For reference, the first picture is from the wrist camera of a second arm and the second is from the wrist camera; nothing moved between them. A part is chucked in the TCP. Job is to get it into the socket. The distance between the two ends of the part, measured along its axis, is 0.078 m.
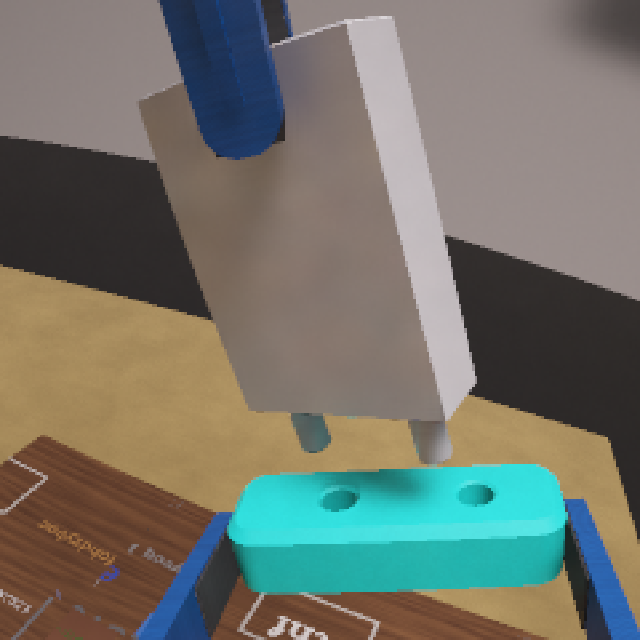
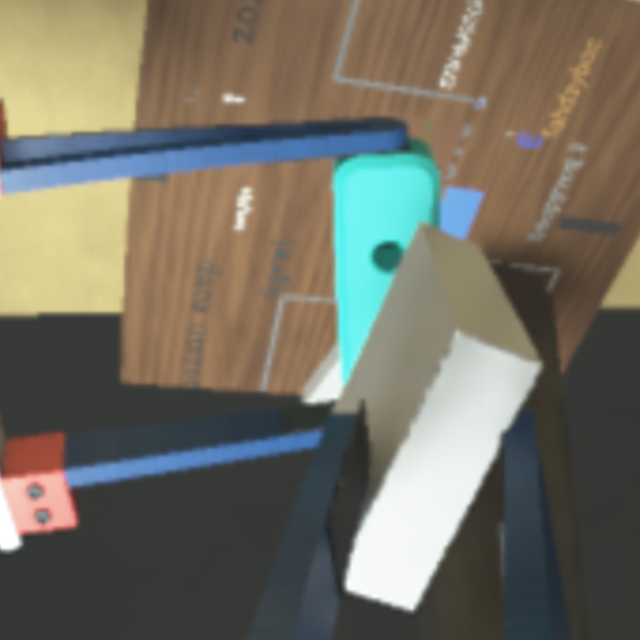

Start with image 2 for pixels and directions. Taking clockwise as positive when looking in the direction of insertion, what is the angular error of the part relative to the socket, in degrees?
25°
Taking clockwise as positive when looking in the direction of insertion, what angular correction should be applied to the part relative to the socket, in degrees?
-25°
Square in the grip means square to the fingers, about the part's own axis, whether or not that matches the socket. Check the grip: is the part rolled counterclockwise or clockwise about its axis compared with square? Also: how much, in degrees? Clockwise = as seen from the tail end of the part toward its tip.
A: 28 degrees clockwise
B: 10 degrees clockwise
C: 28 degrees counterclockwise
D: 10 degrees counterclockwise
A
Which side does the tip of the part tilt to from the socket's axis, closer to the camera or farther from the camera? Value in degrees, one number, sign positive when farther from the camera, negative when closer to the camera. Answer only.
10
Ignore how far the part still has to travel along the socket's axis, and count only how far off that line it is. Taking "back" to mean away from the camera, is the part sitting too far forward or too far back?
too far forward
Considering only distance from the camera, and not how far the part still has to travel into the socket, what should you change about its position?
Move it farther from the camera
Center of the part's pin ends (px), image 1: [373, 450]
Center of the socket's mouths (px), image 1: [406, 495]
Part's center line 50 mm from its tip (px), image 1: [297, 212]
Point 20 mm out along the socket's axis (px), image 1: [398, 411]
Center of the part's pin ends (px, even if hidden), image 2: [400, 310]
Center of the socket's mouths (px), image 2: [389, 312]
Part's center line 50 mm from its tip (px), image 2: [417, 402]
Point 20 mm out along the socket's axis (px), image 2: [395, 355]
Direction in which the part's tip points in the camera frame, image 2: [-0.19, -0.35, 0.92]
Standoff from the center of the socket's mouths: 0.010 m
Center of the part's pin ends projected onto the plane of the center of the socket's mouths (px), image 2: [396, 289]
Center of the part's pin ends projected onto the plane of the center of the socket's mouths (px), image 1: [378, 491]
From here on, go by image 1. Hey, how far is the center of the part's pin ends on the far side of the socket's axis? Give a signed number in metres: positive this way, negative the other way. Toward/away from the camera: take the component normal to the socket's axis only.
0.003
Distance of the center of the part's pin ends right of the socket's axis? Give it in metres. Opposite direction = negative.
-0.006
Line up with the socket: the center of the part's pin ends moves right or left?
Right
